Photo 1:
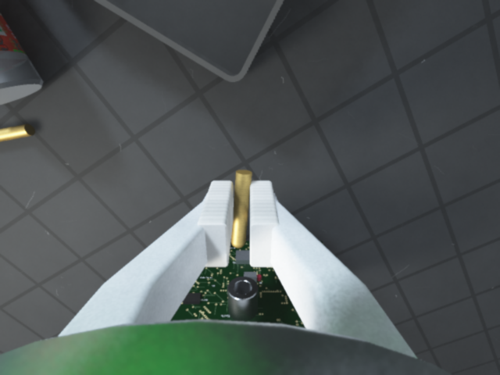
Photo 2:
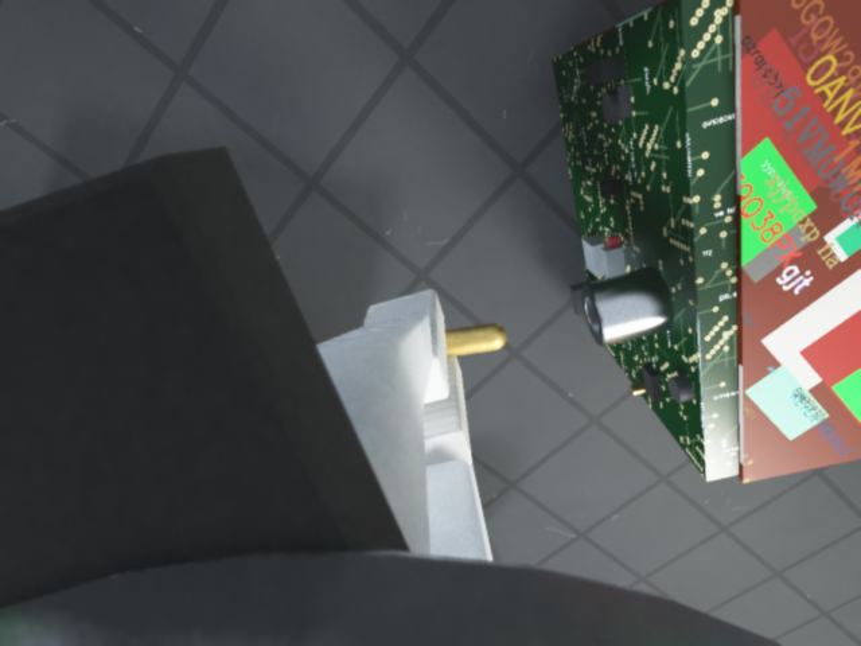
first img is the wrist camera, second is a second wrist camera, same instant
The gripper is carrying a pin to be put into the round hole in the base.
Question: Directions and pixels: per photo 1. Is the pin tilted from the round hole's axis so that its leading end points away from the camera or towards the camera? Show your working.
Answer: If it were straight, the pin would be seen about 53° from end-on
It's seen about 57° from end-on
Its rear end leans 57 - 53 = 4° away from the camera, so its leading end points towards the camera
Answer: Towards
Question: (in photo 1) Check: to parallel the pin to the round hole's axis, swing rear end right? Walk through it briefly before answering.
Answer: Leading end at (237, 246)
30 mm back along its center line: (242, 193)
If it were straight, that would be at (236, 195)
The difference has a component of 5.7 px right
At about 2.1 px/mm, that's 5.7 / 2.1 = 2.7 mm
Its rear end leans asin(2.7 / 30) = 5° that way, so its leading end points left
Answer: No
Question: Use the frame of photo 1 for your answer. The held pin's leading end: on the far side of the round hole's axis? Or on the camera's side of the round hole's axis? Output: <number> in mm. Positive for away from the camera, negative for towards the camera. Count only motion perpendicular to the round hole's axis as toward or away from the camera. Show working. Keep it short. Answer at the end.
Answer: Photo 1: leading end at (237, 246), round hole at (242, 287)
Photo 2: leading end at (506, 334), round hole at (591, 315)
Let g be the gap along the axis, d the offset away from photo 1's camera, and s the offset to the right in photo 1
s ≈ -2.1 mm
In photo 1 it looks 19.7 mm out along the axis: 0.7 g + 0.72 d + 0.01 s = 19.7
In photo 2 it looks 22.5 mm out along the axis: 0.98 g + 0.2 d - 0.09 s = 22.5
Solving: g = 21.4 mm, d = 6.6 mm
Answer: 6.6
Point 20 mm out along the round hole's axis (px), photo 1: (242, 257)
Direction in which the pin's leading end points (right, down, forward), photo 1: [-0.09, 0.93, 0.35]
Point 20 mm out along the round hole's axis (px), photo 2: (513, 336)
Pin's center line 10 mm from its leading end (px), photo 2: (470, 340)
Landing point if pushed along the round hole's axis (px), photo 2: (585, 314)
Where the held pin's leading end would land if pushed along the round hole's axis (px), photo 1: (238, 278)
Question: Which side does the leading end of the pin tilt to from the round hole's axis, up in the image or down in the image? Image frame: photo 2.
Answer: Down
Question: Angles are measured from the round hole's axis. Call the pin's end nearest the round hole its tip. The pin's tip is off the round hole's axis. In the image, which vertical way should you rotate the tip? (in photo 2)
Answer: Up
